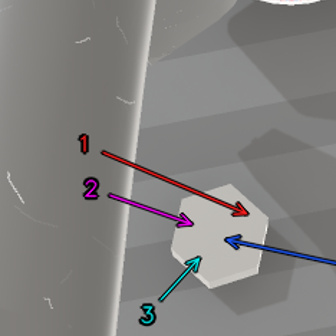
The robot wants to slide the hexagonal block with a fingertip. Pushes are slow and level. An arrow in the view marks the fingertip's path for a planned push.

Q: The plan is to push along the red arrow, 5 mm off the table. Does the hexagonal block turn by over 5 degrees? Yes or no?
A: Yes
